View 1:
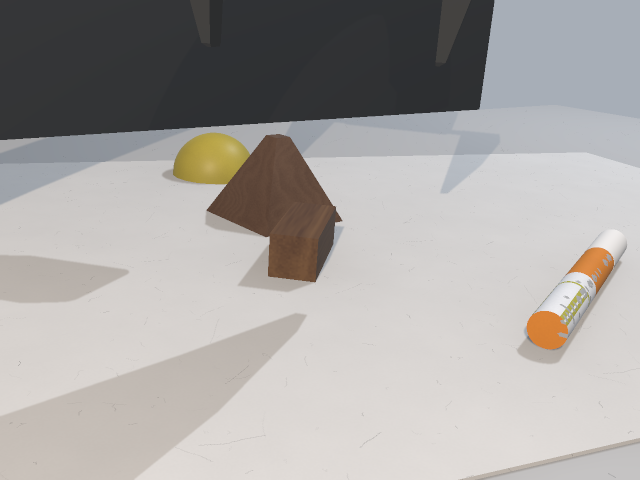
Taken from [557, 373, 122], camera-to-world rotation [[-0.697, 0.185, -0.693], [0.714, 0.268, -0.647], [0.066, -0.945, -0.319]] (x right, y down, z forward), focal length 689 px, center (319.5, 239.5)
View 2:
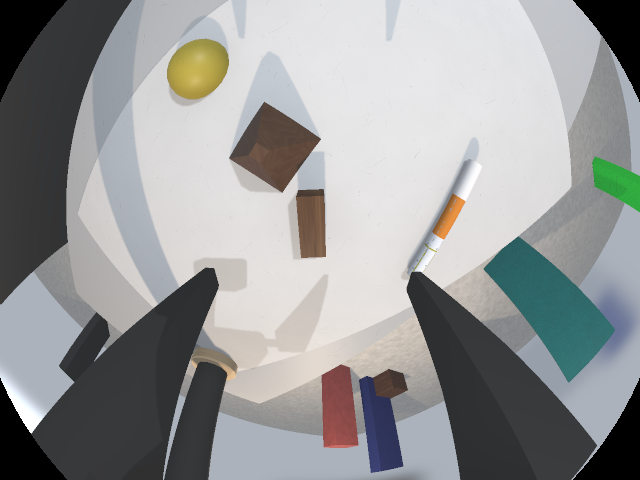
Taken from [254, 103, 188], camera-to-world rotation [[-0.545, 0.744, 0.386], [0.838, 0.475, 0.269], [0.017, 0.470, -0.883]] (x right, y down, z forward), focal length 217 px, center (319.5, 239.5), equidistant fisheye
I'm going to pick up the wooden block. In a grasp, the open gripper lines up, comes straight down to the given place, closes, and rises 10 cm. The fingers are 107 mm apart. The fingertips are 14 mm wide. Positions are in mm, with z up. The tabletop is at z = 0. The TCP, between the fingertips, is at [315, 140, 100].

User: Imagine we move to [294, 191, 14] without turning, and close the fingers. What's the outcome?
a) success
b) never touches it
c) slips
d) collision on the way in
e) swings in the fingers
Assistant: d
